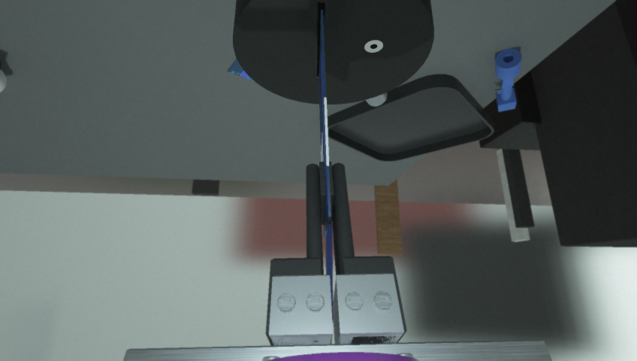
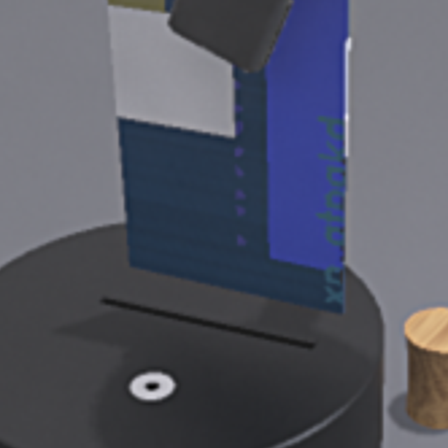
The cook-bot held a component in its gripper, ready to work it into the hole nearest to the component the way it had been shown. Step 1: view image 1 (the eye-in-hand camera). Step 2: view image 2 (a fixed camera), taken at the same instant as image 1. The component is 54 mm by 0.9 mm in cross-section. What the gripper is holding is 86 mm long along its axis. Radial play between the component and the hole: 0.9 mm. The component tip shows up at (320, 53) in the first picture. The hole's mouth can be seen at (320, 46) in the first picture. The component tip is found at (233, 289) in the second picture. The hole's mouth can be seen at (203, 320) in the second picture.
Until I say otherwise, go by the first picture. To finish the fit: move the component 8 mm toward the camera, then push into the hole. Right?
No. That move goes the wrong way. Move the component 8 mm away from the camera. Then slide it straight in.
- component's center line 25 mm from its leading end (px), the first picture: (322, 98)
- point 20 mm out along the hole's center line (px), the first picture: (320, 79)
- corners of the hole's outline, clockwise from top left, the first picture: (318, 3), (324, 3), (321, 77), (316, 77)
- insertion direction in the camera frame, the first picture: [0.01, -0.96, 0.29]
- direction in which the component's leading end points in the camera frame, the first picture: [-0.02, -0.95, 0.31]
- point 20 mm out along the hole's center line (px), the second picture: (199, 249)
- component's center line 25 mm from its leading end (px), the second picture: (230, 198)
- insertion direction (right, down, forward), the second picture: [0.08, 0.84, 0.54]
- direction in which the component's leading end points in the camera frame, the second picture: [0.08, 0.82, 0.57]
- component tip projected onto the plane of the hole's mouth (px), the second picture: (234, 327)
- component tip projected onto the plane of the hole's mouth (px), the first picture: (320, 35)
